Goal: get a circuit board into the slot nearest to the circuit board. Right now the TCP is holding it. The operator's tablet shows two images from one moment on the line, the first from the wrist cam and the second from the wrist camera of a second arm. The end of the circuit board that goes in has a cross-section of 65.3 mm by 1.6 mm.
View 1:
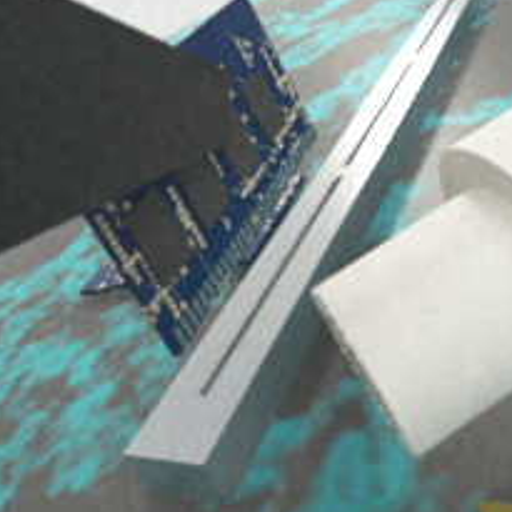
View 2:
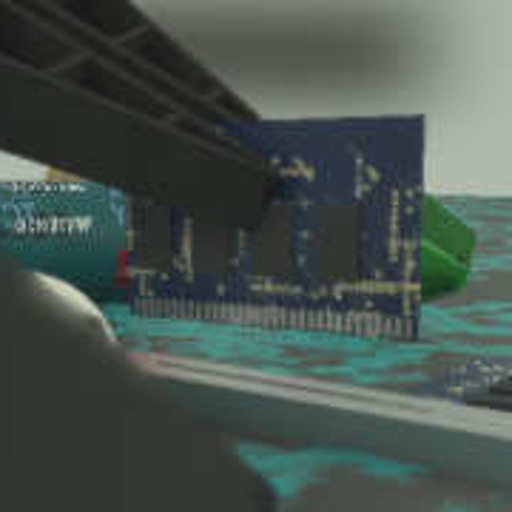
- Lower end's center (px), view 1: (261, 223)
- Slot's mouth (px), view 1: (284, 262)
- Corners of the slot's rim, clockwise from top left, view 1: (335, 177), (342, 175), (207, 390), (198, 390)
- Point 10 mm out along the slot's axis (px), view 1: (261, 222)
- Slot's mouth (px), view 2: (281, 384)
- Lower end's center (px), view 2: (262, 326)
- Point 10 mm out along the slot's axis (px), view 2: (283, 335)
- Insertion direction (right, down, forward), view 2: [-0.02, 0.95, 0.32]
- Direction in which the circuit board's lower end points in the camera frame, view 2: [0.04, 0.94, 0.34]
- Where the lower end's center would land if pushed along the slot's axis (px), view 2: (260, 384)
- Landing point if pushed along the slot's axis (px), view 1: (288, 271)

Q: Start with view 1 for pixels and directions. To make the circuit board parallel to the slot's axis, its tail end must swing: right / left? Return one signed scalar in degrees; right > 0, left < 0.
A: -1

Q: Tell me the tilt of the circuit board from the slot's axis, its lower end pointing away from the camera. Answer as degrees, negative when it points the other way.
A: 3

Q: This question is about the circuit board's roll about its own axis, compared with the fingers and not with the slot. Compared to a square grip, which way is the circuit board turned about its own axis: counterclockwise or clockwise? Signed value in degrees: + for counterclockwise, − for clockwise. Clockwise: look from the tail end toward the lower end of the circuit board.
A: -1

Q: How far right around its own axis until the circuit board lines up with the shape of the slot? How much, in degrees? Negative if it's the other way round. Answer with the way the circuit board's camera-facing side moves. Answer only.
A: -2

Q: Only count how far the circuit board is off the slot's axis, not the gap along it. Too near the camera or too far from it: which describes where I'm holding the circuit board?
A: Too near the camera.
